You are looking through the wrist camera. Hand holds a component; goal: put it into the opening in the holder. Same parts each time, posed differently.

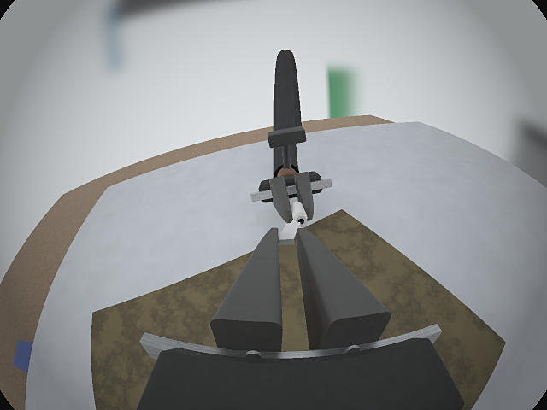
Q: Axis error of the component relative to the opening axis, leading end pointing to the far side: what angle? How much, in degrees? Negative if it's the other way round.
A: 5
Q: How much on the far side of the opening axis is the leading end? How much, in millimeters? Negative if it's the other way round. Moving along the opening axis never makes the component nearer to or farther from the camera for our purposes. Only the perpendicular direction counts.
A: -4
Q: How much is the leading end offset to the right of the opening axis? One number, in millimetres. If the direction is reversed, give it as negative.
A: -6

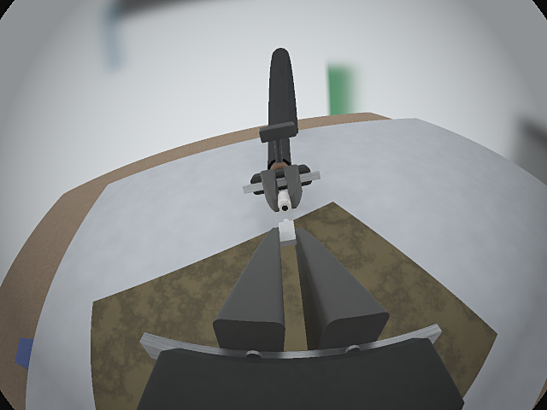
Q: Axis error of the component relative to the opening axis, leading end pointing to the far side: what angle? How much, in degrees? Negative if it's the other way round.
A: -2
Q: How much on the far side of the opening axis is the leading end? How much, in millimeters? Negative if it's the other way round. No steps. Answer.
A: 3
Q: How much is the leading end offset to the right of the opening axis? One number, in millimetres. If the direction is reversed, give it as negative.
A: -1

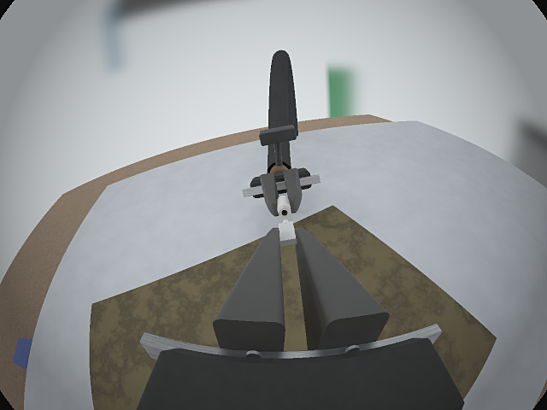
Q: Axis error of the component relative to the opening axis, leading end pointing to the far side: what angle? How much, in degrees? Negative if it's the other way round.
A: 0
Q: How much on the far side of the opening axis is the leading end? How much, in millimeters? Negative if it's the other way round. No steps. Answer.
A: 0
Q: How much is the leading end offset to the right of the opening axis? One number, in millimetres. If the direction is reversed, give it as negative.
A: 0
